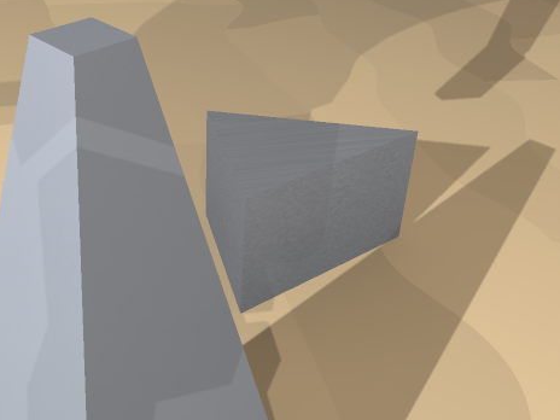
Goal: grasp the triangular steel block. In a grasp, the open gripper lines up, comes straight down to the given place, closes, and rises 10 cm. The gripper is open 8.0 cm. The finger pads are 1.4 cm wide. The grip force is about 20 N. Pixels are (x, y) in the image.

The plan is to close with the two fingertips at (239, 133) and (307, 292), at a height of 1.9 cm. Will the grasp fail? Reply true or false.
false
